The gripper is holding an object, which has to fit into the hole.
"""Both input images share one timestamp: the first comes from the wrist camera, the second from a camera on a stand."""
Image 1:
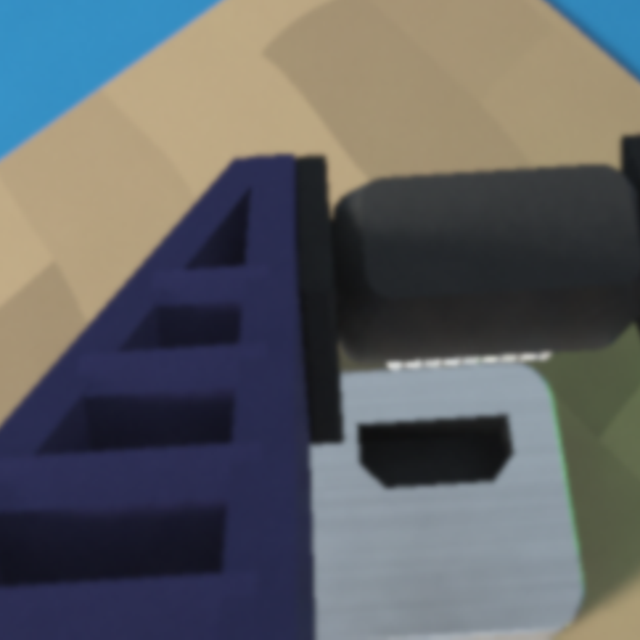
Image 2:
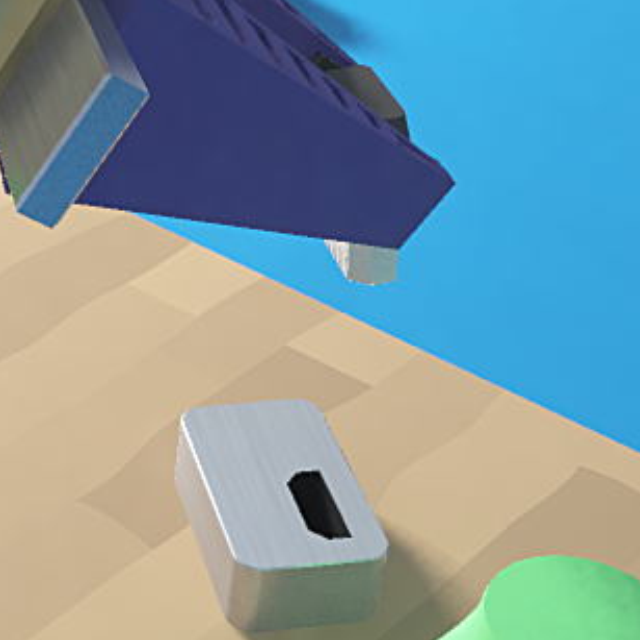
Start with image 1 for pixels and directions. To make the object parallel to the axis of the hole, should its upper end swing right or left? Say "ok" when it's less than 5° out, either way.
ok

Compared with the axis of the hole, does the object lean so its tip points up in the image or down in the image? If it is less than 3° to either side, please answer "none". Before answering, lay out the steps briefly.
Tip at (463, 319)
30 mm back along its center line: (496, 235)
If it were straight, that would be at (488, 188)
The difference has a component of 46.3 px down in the image
At about 13.7 px/mm, that's 46.3 / 13.7 = 3.4 mm
Its upper end leans asin(3.4 / 30) = 7° that way, so its tip points up in the image
So: up

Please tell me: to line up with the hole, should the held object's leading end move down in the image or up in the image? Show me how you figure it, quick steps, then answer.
Tip at (463, 319), hole at (435, 451)
Gap along the axis ≈ 59.5 mm
Pushed straight in, it lands at (437, 462)
Its miss has a component of 10.6 px down in the image
Scale that way ≈ 8.38 px/mm
Offset = 10.6 / 8.38 = 1.3 mm
So: up

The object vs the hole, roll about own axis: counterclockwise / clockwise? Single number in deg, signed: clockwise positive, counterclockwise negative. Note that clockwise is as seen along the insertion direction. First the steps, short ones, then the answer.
Across its tip, its midline runs from (355, 326) to (572, 313)
Matched to the hole, that would run from (355, 326) to (572, 313)
So it's rolled about 0°
So: 0
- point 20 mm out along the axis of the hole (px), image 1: (442, 413)
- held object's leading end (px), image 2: (354, 254)
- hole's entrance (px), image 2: (316, 504)
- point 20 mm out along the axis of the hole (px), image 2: (330, 427)
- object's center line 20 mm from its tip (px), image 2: (359, 155)
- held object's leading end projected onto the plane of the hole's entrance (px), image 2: (310, 505)
